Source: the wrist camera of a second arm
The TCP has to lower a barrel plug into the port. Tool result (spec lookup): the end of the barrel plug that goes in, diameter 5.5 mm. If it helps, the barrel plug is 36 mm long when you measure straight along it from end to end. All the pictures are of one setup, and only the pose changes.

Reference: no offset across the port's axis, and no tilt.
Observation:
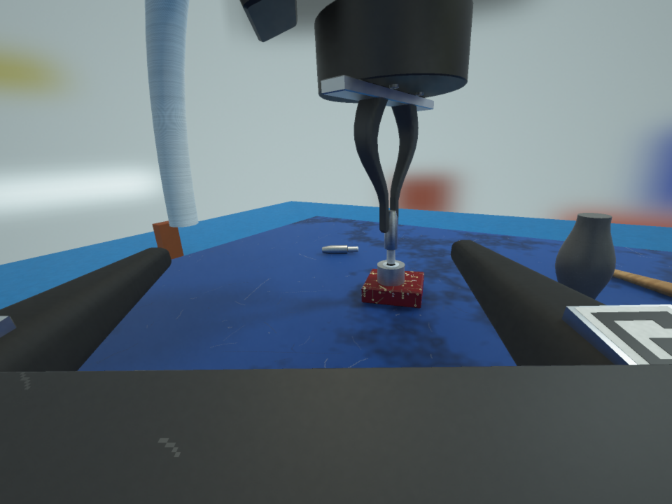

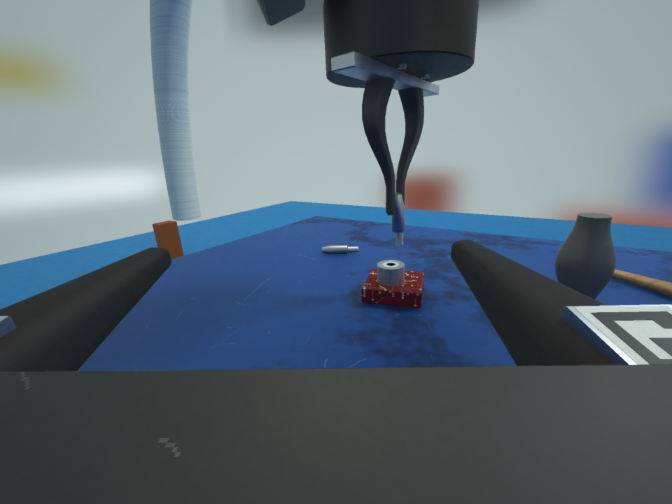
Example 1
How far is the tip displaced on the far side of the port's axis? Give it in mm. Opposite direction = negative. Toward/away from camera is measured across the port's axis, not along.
9.7
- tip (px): [399, 245]
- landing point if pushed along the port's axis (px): [398, 259]

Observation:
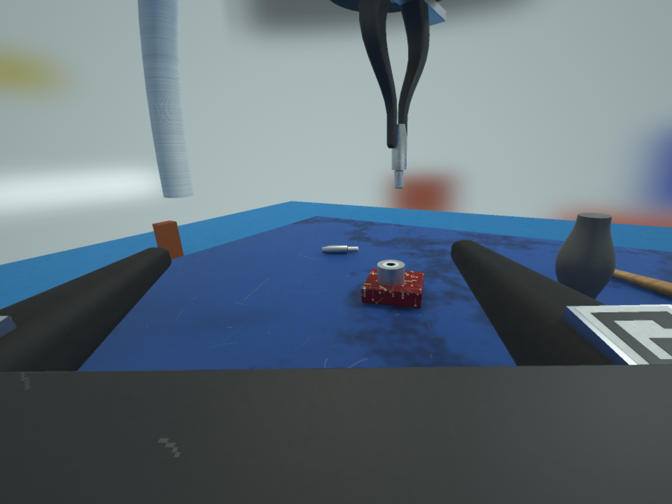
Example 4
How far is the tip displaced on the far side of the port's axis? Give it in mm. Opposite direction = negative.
-4.3
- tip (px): [398, 188]
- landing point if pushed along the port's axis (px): [397, 266]

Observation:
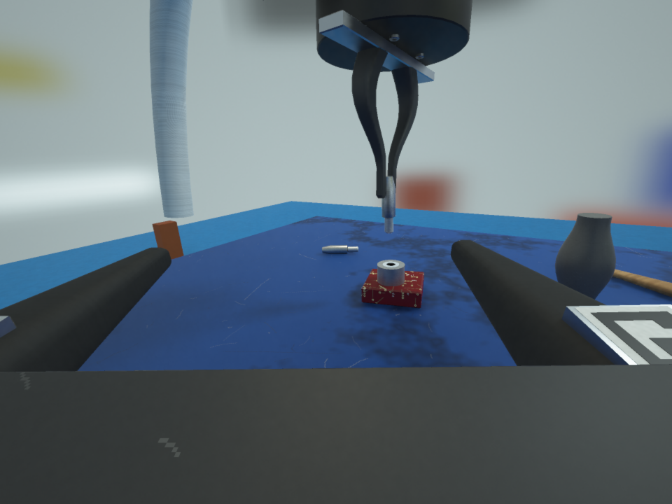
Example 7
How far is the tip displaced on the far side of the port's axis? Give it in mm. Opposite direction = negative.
0.6
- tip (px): [389, 232]
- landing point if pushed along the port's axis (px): [388, 264]

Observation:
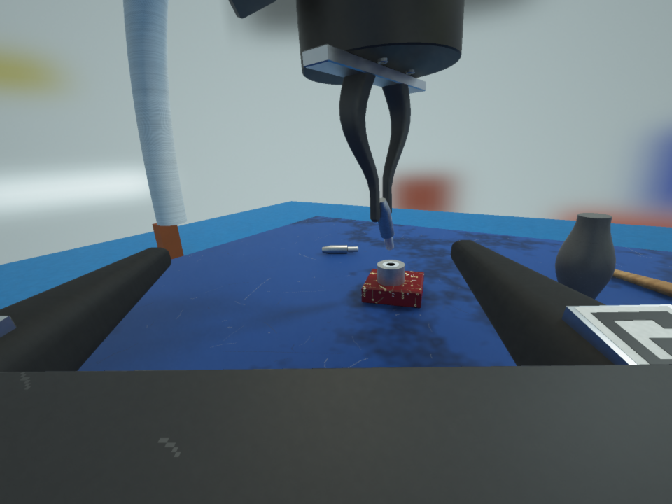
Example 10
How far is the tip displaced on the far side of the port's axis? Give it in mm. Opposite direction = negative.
-1.2
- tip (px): [390, 248]
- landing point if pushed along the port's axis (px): [390, 265]

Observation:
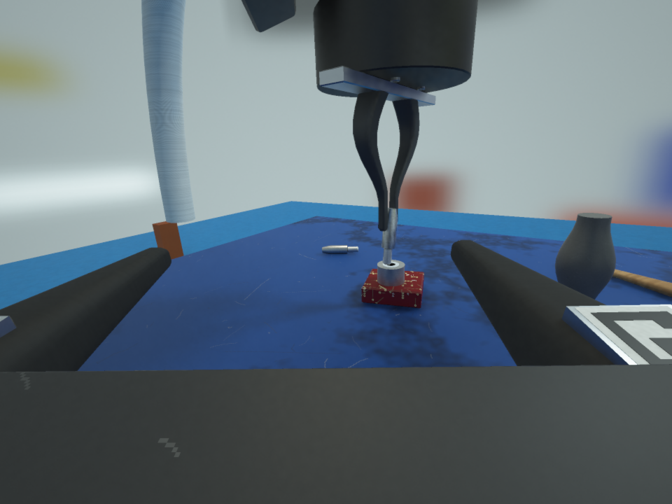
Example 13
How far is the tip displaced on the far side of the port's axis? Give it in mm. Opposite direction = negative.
-7.1
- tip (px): [386, 263]
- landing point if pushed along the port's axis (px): [386, 268]

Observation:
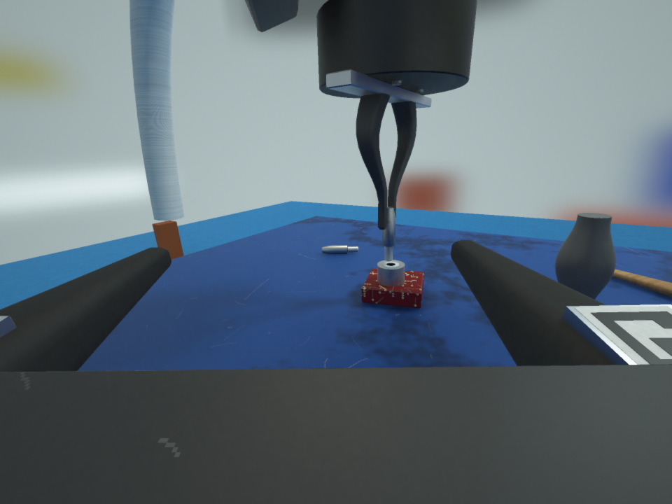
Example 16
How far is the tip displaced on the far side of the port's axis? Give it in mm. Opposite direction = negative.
1.1
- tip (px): [388, 260]
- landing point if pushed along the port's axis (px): [388, 263]

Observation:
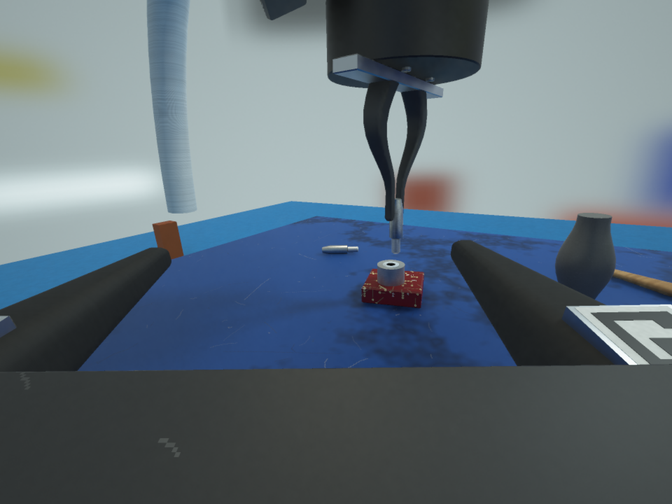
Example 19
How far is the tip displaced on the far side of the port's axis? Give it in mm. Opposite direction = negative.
0.6
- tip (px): [395, 252]
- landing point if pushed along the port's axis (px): [395, 264]
